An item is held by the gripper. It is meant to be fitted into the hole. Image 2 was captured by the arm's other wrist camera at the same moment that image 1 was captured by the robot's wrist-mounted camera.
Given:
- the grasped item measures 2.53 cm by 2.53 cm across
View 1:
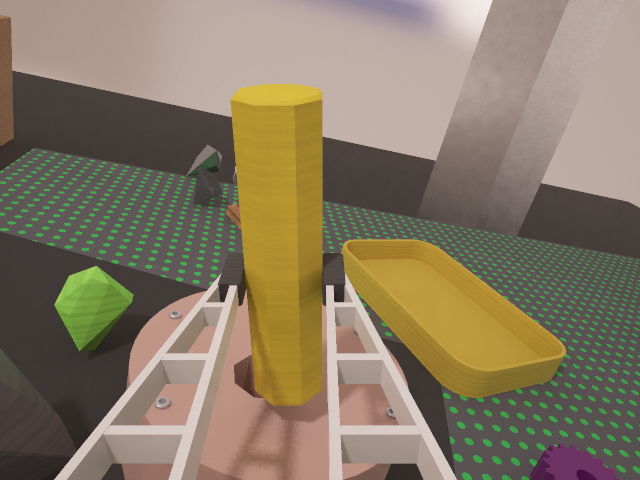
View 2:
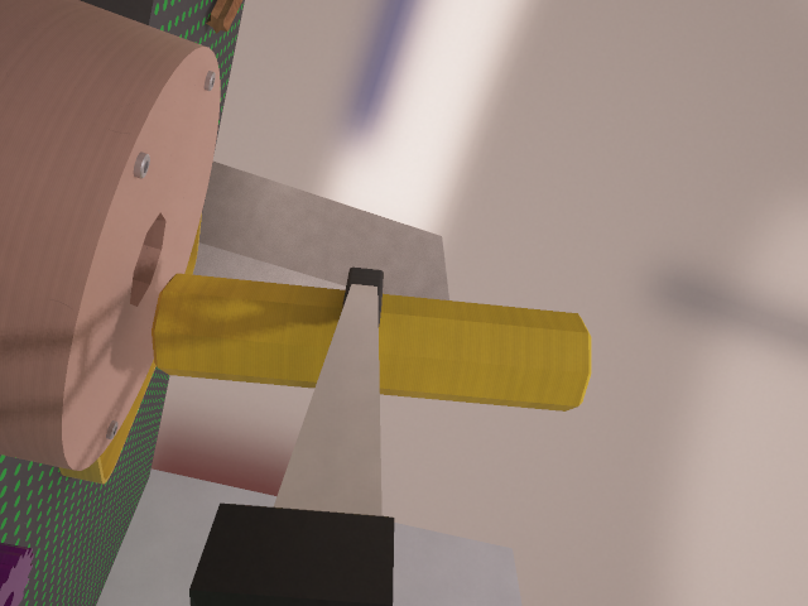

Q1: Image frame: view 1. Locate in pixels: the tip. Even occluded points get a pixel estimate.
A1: [289, 382]
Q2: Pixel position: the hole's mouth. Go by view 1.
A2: [264, 375]
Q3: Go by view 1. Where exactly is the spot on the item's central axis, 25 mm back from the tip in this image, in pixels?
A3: [287, 331]
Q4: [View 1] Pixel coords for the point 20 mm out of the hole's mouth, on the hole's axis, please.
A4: [274, 337]
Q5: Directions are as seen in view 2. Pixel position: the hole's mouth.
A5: [148, 260]
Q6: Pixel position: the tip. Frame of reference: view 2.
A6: [168, 324]
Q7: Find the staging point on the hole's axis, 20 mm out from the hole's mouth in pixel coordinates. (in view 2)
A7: [221, 281]
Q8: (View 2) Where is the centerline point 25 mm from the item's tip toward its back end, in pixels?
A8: [263, 333]
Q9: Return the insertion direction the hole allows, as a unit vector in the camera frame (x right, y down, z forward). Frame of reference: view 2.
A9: [-0.94, -0.28, -0.20]
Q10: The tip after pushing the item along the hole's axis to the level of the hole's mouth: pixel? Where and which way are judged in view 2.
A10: [125, 312]
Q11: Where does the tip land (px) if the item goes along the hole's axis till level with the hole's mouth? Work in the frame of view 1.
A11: [283, 403]
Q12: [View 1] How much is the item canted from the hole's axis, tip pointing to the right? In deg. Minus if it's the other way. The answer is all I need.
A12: 13
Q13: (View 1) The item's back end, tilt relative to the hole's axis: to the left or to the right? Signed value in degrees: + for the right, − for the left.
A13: -13
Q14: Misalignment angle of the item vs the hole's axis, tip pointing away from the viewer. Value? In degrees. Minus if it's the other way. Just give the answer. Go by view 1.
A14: 4
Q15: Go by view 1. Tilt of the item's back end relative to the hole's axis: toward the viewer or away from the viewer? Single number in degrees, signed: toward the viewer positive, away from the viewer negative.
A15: 4
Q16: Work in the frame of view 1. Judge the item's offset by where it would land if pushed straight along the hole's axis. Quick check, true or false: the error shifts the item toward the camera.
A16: True
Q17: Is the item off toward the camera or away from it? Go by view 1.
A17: toward
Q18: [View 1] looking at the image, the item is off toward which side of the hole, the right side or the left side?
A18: the right side
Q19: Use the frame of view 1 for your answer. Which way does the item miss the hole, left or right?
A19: right
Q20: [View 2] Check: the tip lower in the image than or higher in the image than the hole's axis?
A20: lower
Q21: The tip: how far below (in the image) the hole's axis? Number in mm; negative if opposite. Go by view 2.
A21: 15.0
